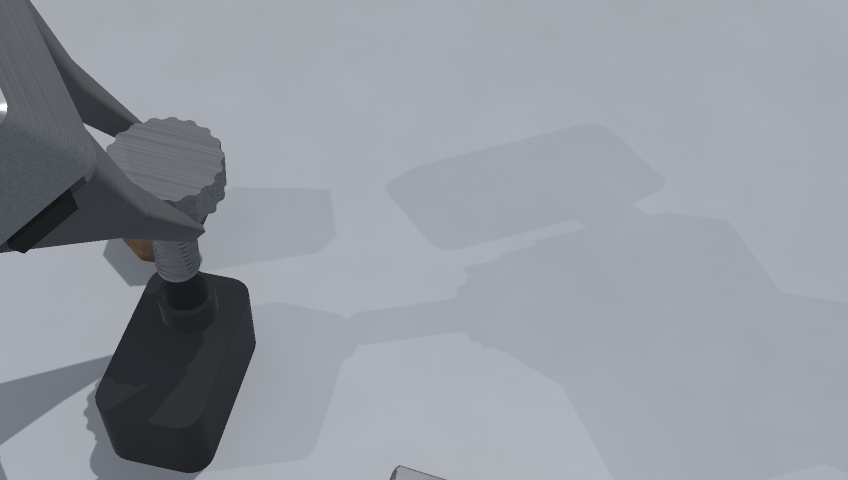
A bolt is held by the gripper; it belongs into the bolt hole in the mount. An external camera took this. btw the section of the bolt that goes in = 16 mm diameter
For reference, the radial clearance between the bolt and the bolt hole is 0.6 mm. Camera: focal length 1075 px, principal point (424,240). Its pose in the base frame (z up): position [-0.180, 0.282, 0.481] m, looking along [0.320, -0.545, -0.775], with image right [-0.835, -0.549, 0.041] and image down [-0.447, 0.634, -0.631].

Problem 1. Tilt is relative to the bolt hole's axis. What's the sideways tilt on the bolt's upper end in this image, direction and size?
Right, 3°

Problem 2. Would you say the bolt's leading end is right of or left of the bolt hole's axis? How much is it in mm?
Left, 0.8 mm

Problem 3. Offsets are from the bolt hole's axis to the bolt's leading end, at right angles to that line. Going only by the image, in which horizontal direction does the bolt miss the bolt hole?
Leftward

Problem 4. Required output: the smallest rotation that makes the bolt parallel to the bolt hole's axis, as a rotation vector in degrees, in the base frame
[-2, 2, 0]

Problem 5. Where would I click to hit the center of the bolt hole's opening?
(186,291)

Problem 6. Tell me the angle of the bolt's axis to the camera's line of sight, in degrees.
38°

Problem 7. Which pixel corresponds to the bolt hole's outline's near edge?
(190,309)

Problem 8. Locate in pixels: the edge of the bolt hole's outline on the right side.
(209,286)

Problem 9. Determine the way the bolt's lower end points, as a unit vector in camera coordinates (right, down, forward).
[-0.10, 0.63, 0.77]

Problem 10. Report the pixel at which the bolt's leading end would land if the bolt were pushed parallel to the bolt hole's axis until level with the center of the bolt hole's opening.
(182,284)

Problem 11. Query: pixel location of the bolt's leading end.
(178,266)

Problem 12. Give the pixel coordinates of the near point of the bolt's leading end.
(181,281)

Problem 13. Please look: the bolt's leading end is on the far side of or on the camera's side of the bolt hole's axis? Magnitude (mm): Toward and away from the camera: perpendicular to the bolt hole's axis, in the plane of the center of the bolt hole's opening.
Far side, 3.7 mm

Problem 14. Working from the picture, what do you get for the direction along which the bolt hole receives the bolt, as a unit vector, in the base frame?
[0.00, 0.00, -1.00]

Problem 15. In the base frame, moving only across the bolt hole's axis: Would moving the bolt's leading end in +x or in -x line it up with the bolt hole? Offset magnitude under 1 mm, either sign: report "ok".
-x
